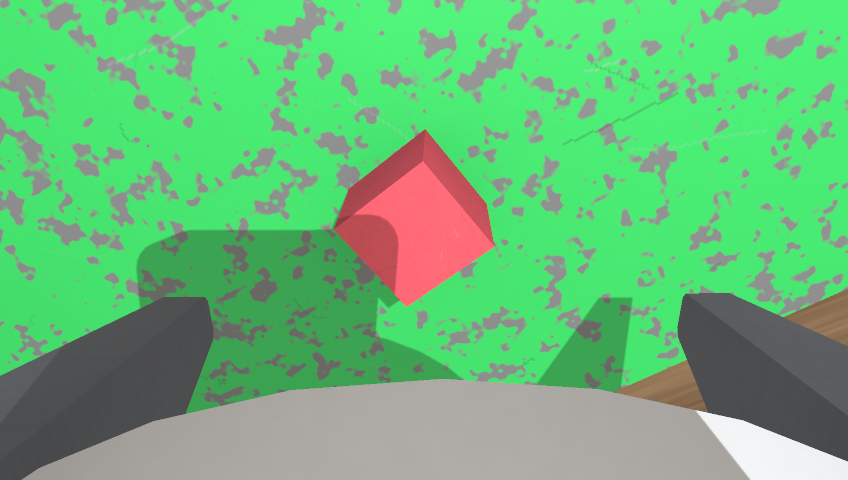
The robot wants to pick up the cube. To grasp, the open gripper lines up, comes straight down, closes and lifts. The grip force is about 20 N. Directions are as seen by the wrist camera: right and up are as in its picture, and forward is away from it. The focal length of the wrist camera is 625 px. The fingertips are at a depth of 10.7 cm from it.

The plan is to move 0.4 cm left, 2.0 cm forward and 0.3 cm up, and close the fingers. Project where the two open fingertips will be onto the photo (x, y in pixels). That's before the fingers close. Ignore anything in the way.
[225, 291] and [620, 287]

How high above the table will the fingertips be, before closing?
0.9 cm

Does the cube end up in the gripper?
No.
